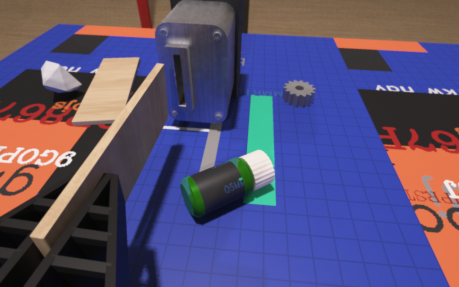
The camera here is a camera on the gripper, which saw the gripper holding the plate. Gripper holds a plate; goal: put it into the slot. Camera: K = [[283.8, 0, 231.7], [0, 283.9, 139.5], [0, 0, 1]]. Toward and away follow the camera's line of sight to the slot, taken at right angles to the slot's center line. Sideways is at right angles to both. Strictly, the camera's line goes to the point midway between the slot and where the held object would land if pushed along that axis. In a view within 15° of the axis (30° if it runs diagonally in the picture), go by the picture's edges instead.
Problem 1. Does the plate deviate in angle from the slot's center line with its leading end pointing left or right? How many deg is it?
1° right

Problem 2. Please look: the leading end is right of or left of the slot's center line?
Left

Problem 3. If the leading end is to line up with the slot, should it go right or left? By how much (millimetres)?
5 mm right

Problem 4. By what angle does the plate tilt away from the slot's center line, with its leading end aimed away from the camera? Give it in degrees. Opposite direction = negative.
1

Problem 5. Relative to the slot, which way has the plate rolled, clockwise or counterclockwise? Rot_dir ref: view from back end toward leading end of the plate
Clockwise
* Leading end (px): [163, 91]
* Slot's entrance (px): [179, 82]
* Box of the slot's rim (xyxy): [172, 54, 185, 105]
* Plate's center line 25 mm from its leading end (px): [147, 118]
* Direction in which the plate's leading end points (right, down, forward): [0.12, -0.64, 0.76]
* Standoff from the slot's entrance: 15 mm
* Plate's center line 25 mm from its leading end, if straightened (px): [148, 118]
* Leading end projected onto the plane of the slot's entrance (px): [170, 77]
